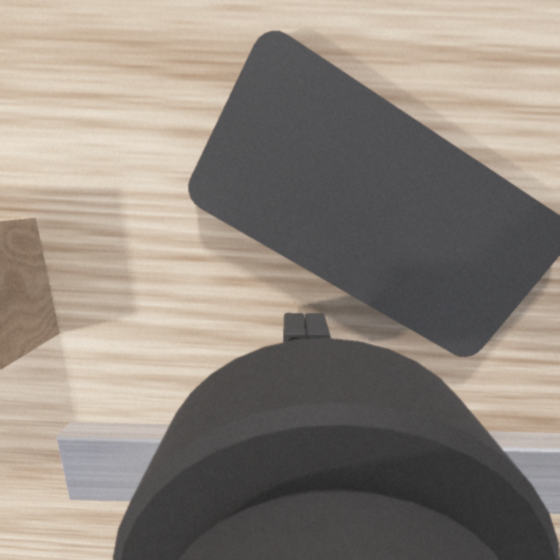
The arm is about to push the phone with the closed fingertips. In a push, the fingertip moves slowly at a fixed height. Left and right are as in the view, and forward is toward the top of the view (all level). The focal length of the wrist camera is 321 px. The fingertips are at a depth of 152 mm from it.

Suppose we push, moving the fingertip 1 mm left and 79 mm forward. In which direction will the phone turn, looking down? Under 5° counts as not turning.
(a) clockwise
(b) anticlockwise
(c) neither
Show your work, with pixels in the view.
The push goes from (303, 335) to (303, 155).
In the view, it goes mostly up.
The center of mass is at (377, 212).
The push's line passes left of the center of mass.
Pushing up, left of the center of mass, turns it clockwise.
Answer: a
